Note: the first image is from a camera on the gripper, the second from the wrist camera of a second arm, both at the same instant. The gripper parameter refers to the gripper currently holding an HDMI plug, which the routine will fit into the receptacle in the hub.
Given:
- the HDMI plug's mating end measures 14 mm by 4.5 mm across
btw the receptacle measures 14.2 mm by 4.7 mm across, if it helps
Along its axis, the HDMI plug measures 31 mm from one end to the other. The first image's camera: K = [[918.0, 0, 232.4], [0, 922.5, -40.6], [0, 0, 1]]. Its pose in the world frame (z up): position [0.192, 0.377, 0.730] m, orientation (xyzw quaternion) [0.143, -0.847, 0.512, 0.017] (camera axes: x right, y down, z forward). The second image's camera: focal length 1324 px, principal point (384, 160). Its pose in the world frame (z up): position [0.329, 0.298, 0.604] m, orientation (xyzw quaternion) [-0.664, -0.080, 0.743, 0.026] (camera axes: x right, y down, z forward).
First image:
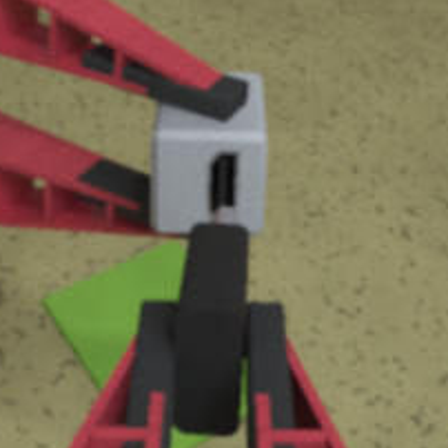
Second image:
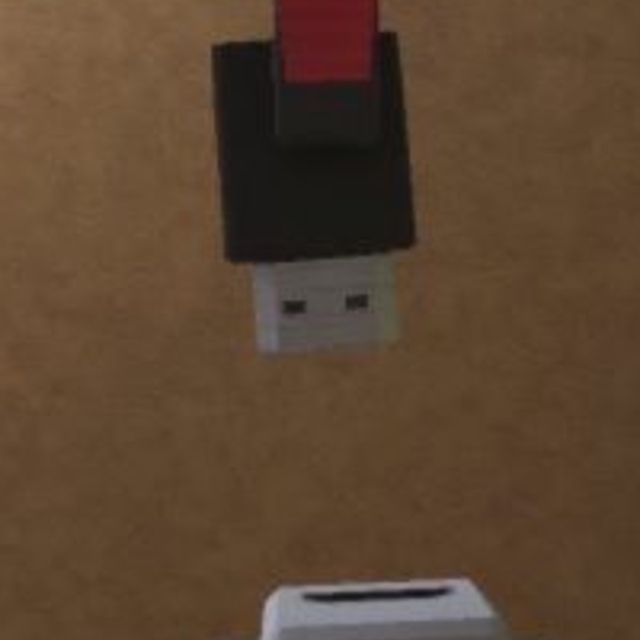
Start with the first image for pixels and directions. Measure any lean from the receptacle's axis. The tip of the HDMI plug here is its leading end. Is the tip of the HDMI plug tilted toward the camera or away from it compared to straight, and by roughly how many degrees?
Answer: Away from the camera, 3.3°

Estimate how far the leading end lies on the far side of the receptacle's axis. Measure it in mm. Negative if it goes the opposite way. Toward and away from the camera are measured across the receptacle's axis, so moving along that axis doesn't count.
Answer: -4.1

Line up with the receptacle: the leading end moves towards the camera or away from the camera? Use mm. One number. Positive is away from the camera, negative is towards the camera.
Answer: 4.1

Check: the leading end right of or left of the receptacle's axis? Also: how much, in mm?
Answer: 0.0 mm

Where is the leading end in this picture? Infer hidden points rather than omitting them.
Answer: (222, 245)

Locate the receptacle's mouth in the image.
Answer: (222, 187)

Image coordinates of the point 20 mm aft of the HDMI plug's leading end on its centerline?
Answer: (213, 322)

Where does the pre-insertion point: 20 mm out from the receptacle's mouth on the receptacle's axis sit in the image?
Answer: (222, 251)

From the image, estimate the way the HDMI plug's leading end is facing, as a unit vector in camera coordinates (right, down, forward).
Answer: [0.05, -0.24, 0.97]

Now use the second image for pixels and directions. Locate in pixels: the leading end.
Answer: (328, 346)

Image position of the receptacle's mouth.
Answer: (377, 595)

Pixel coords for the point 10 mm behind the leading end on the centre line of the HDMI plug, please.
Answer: (320, 247)

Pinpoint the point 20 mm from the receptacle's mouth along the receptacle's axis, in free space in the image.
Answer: (371, 388)

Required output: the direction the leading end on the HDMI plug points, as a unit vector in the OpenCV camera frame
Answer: [0.08, 0.99, -0.07]

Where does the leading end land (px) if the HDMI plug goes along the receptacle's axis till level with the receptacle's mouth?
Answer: (335, 597)

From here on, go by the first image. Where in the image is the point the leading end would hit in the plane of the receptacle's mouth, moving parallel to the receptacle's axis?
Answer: (223, 167)
